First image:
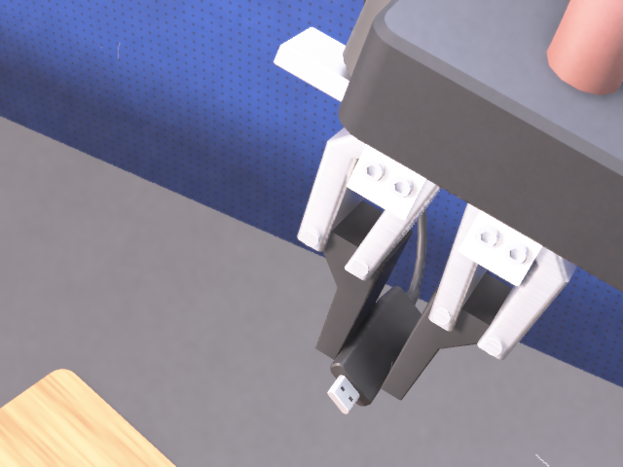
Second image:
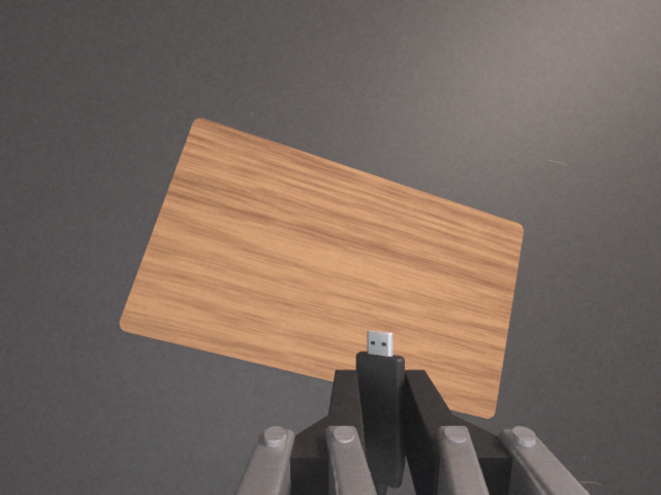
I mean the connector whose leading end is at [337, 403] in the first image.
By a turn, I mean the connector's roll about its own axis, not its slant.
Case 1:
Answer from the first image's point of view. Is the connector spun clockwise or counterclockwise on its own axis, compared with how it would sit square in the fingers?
clockwise

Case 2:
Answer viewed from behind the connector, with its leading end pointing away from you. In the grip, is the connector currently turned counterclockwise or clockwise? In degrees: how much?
counterclockwise, 30°

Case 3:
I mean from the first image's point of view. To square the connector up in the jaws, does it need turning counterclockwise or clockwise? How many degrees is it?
counterclockwise, 30°

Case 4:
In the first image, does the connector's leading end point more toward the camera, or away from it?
toward
